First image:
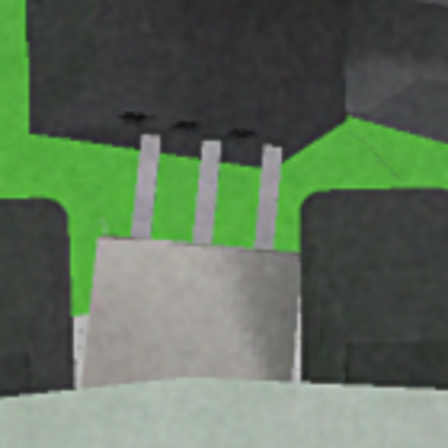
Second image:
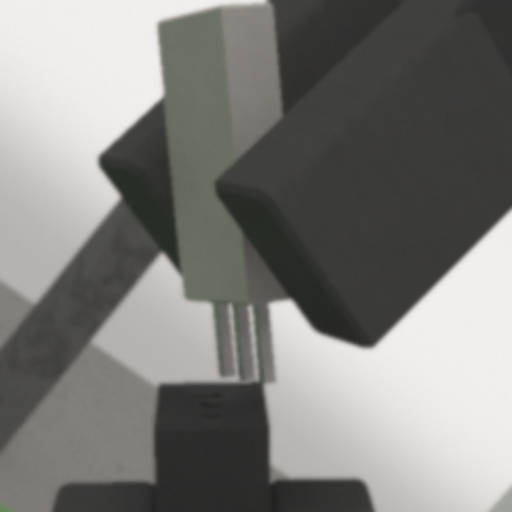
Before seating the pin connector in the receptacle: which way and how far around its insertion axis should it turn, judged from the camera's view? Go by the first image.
clockwise 27.3°
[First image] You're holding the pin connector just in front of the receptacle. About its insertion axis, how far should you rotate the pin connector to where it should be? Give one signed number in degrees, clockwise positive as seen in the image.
+27.3°
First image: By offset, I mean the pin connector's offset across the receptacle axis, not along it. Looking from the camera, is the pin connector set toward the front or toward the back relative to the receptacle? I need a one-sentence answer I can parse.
It is set toward the front.
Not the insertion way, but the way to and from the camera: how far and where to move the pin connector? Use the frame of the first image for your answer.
2.7 mm farther from the camera
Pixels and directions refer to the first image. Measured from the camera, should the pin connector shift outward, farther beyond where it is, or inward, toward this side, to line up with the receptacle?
Outward
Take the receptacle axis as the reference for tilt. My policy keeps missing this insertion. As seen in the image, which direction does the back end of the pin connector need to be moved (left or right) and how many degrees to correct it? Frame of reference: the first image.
Right, 7.0 degrees
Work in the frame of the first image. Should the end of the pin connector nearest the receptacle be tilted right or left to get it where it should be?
left
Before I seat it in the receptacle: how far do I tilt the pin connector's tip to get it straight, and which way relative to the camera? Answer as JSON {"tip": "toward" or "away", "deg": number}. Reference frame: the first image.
{"tip": "away", "deg": 1.5}
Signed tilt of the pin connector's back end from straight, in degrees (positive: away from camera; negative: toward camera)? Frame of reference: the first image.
+1.5°
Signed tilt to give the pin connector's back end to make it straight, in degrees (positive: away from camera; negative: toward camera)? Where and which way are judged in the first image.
-1.5°
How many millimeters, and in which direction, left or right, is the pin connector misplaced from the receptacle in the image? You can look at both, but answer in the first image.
1.4 mm, right
